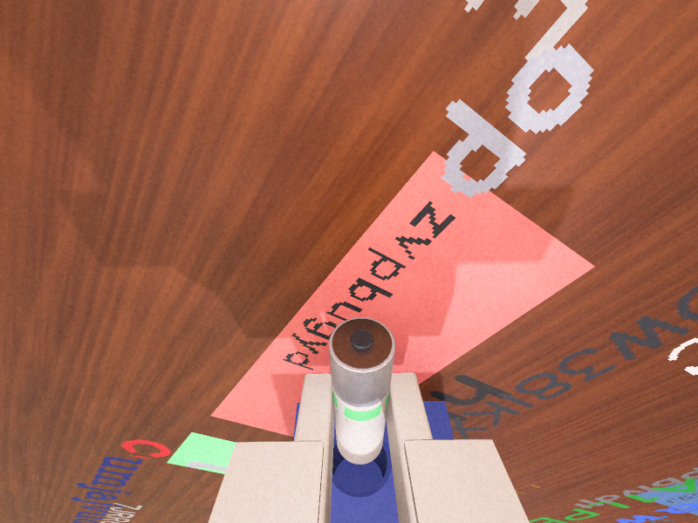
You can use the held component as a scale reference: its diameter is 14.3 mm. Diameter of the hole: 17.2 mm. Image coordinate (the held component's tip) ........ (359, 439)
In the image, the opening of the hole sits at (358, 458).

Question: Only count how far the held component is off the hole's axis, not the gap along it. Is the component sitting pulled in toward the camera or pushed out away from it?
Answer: Pushed out away from the camera, 4.7 mm.

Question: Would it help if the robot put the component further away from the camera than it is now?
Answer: No
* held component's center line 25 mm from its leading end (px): (360, 399)
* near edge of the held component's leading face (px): (359, 464)
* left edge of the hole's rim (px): (330, 457)
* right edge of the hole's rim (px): (387, 459)
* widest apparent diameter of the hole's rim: 62 px
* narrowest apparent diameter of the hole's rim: 57 px
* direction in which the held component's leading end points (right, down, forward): [0.01, 0.76, 0.65]
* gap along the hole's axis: 1.8 mm
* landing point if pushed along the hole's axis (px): (359, 442)
